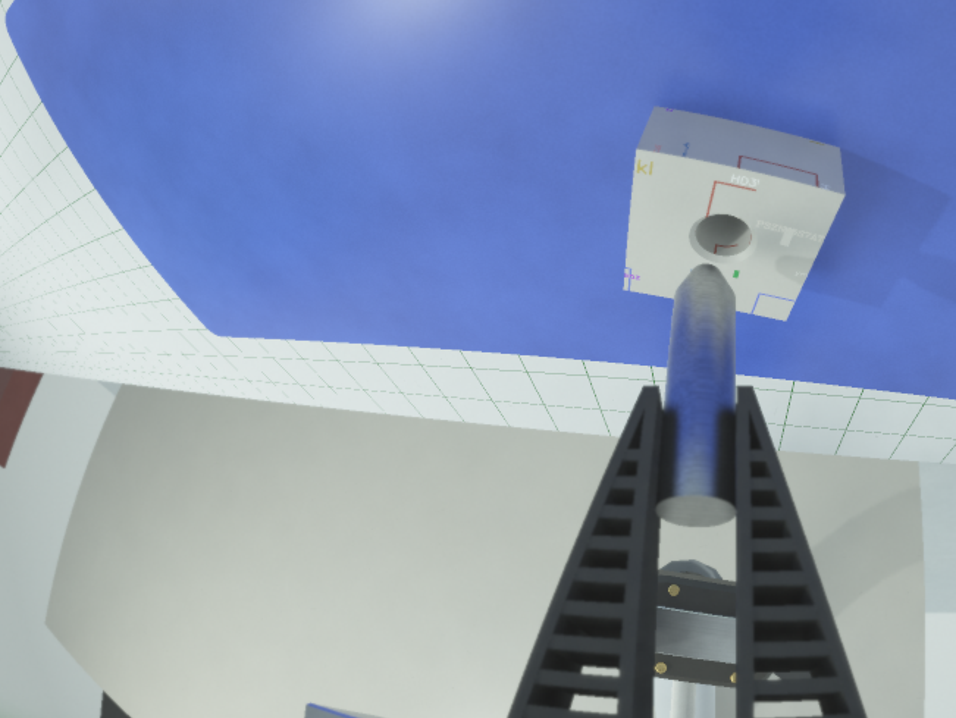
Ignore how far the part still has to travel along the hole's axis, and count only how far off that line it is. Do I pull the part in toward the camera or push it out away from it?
Pull it in toward the camera, 0.8 mm.
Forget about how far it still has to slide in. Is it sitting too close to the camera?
No
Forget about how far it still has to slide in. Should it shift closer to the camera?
Yes
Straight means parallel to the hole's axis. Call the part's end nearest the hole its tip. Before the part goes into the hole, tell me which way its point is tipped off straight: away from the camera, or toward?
Away
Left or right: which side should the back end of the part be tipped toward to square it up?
Left
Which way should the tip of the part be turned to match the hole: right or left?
Right
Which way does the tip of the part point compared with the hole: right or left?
Left
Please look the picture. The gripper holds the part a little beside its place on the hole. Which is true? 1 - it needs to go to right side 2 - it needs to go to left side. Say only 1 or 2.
1
